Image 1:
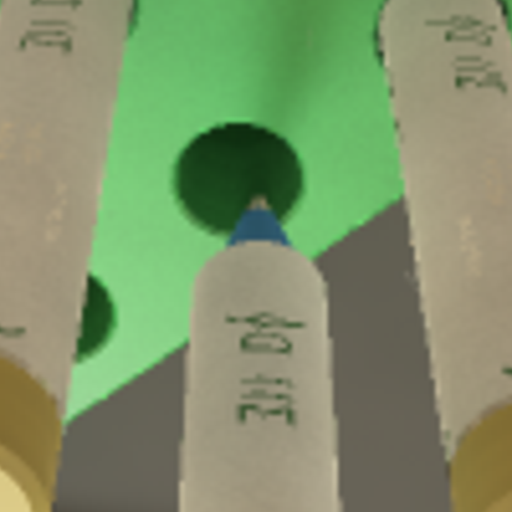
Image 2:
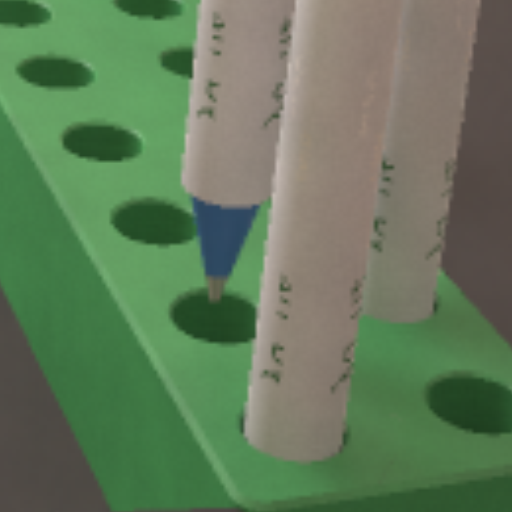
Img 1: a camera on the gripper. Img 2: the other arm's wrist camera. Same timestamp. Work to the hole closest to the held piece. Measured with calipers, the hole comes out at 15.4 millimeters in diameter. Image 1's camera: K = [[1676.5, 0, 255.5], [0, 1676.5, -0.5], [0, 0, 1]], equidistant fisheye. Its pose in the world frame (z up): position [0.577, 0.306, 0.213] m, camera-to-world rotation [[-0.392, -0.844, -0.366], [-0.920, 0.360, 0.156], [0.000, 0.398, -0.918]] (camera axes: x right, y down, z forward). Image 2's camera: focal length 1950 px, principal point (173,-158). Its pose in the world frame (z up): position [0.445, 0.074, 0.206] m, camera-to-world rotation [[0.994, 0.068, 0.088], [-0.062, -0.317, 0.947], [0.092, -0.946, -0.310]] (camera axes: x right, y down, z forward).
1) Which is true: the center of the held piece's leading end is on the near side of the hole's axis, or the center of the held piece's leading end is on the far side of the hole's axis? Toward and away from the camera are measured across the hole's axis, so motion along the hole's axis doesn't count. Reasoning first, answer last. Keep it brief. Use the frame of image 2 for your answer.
Image 2: leading end at (214,299), hole at (219,315)
Image 1: leading end at (258,201), hole at (239,181)
Let g be the gap along the axis, d the offset away from image 2's camera, and s the offset to the right in image 2
s ≈ -1.0 mm
In image 2 it looks 2.4 mm out along the axis: 0.85 g + 0.52 d = 2.4
In image 1 it looks 2.4 mm across the axis (right is positive): -0.96 d - 0.28 s = 2.4
Solving: g = 4.2 mm, d = -2.2 mm
Final answer: near side
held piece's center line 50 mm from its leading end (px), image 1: (259,469)
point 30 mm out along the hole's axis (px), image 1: (236,321)
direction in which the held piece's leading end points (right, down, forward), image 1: [0.00, -0.40, 0.92]
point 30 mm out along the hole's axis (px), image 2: (238,148)
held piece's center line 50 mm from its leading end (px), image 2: (247,12)
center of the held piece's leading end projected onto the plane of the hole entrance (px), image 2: (212,321)
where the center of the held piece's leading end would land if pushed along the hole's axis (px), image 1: (258,184)
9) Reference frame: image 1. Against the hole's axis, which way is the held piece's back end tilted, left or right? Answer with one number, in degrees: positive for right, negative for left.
0
